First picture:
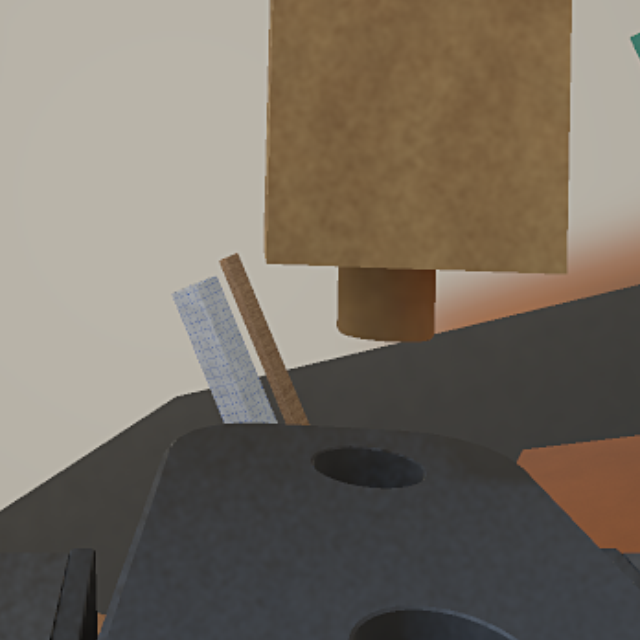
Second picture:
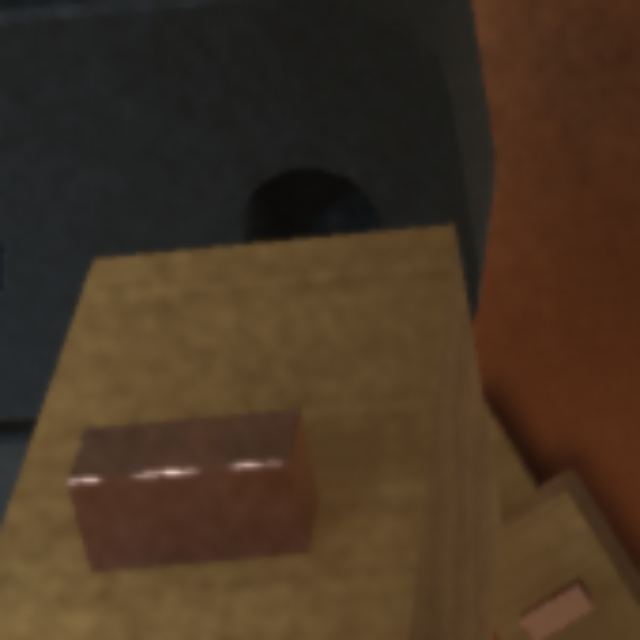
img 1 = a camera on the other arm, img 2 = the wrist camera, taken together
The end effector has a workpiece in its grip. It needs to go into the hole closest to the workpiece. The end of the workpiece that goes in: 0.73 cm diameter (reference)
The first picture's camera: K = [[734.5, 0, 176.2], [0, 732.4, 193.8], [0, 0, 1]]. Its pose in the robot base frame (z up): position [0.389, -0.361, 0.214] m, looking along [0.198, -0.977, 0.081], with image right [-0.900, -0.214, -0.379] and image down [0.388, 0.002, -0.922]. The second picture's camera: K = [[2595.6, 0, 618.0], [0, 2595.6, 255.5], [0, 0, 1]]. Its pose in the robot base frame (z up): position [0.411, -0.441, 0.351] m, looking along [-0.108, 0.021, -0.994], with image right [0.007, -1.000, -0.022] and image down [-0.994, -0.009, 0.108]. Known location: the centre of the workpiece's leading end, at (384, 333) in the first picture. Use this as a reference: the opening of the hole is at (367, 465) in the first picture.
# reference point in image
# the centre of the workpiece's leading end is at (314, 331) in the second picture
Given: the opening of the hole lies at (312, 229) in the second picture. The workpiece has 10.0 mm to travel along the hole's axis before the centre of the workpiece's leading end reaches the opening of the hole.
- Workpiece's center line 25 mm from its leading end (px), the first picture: (391, 15)
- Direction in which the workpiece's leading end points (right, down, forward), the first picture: [-0.03, 1.00, -0.02]
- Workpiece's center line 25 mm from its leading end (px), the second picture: (262, 599)
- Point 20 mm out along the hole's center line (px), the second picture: (266, 411)
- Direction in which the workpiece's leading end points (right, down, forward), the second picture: [0.00, -0.50, 0.86]
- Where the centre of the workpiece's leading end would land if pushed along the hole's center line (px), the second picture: (334, 245)
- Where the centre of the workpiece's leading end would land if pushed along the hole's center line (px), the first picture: (381, 461)
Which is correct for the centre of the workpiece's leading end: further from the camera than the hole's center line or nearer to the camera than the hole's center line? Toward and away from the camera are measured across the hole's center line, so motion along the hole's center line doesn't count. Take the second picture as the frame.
Further
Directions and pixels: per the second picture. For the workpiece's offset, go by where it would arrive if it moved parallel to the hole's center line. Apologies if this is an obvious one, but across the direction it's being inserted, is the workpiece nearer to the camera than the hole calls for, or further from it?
further
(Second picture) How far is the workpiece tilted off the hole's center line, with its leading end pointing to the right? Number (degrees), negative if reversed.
-1
